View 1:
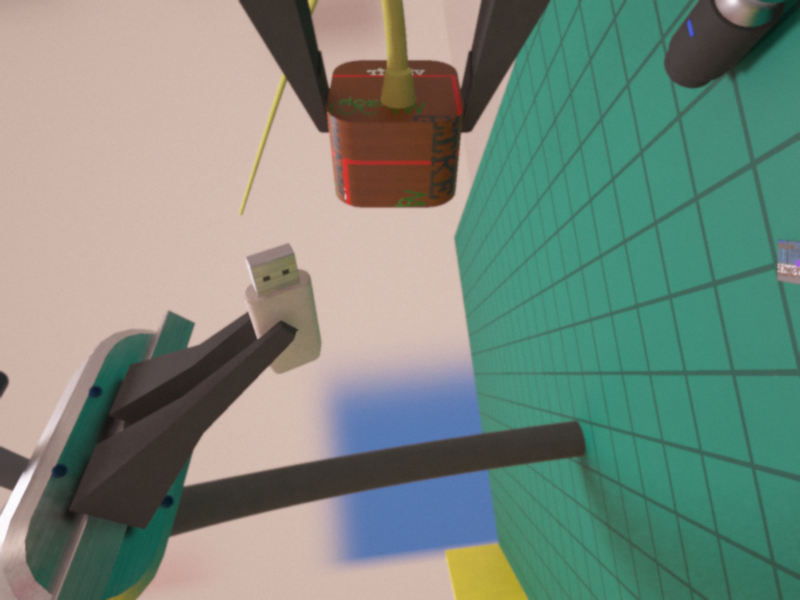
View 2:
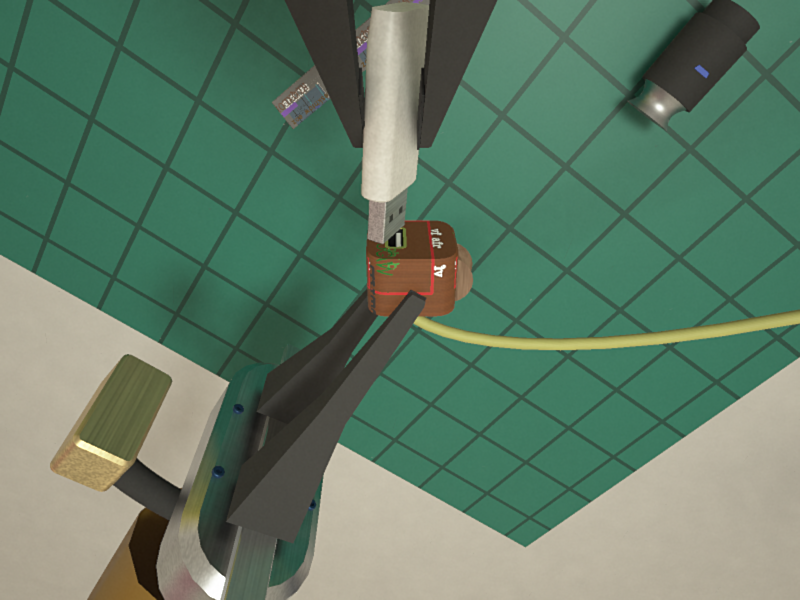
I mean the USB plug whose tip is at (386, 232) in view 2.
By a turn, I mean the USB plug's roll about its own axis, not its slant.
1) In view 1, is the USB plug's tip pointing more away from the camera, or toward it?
Toward
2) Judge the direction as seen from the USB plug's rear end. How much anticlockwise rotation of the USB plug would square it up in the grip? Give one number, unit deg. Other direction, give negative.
27
